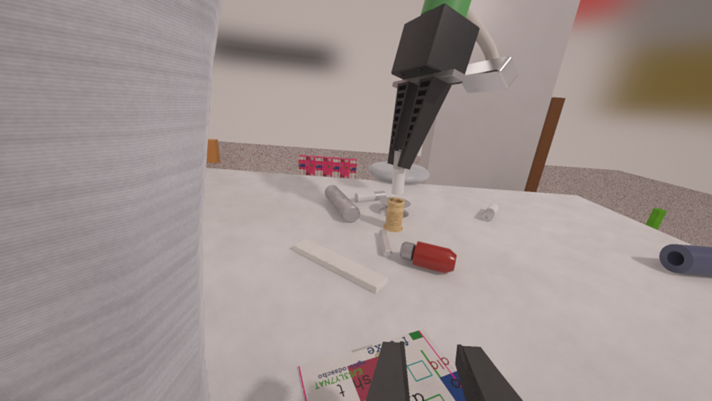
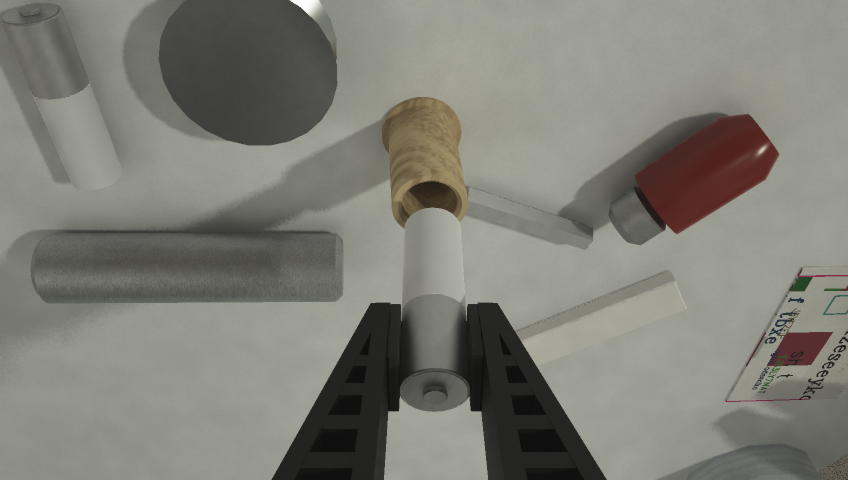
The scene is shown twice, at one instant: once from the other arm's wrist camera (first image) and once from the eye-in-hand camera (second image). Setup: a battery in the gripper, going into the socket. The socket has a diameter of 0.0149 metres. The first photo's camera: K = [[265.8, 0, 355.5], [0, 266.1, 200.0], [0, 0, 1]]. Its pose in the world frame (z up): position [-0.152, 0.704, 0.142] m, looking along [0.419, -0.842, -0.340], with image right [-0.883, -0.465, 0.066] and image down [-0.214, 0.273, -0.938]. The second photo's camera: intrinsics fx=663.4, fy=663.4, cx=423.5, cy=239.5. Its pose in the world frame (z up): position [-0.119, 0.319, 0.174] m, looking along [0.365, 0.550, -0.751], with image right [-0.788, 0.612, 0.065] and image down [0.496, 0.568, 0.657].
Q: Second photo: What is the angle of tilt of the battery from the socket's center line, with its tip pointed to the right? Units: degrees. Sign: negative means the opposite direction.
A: 4
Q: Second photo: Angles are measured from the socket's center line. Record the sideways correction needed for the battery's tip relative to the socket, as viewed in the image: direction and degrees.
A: Left, 4°
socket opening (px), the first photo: (396, 200)
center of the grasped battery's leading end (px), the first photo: (397, 193)
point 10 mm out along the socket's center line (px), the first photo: (397, 192)
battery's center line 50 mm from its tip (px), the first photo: (400, 150)
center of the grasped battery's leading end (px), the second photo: (432, 228)
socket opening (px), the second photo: (430, 206)
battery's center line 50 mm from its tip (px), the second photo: (434, 392)
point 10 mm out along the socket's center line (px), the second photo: (432, 230)
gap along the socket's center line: 9.1 mm
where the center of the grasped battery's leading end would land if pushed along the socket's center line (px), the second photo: (429, 206)
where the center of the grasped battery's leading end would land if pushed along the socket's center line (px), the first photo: (396, 200)
